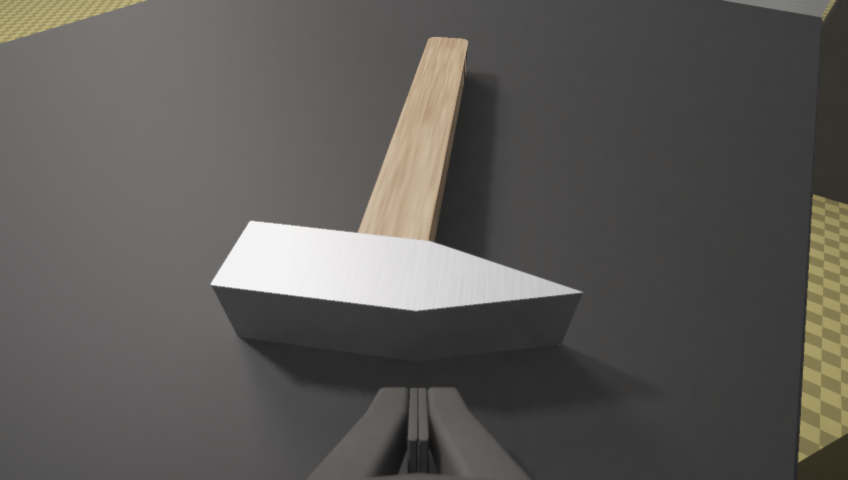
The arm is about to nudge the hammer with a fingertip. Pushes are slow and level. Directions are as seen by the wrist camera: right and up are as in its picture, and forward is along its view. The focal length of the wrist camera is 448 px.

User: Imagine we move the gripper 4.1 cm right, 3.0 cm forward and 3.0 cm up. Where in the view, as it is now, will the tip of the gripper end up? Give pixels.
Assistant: (527, 297)

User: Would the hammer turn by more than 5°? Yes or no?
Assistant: Yes

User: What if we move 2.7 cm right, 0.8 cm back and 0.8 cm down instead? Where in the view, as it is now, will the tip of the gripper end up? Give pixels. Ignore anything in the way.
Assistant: (511, 443)

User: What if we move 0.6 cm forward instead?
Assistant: (418, 398)

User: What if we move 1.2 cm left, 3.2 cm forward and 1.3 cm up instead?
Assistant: (387, 340)
